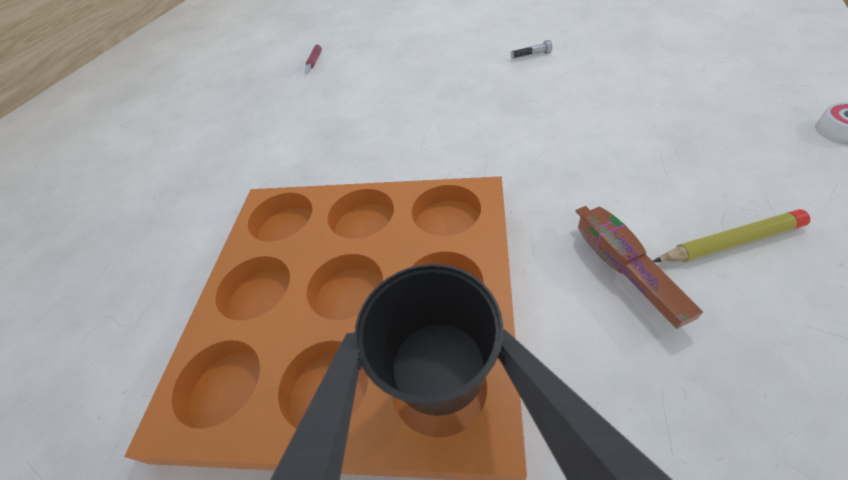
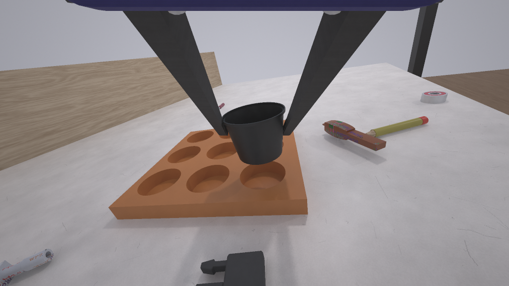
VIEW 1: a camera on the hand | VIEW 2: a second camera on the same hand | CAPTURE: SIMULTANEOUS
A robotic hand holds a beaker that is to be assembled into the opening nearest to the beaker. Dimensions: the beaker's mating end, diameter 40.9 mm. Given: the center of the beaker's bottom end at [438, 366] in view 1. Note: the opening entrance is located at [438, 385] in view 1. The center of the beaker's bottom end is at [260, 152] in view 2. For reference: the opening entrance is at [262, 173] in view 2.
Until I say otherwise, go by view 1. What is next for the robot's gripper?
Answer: It's lined up and straight, so slide it straight in.
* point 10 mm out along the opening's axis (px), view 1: [436, 378]
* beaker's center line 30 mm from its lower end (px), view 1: [430, 336]
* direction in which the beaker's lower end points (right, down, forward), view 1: [0.13, 0.62, 0.78]
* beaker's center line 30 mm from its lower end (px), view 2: [254, 122]
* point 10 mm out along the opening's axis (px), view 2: [260, 165]
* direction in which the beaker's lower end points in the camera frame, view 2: [0.17, 0.87, 0.45]
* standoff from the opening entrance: 25.0 mm
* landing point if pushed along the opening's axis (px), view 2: [264, 173]
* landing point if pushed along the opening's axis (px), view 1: [443, 386]
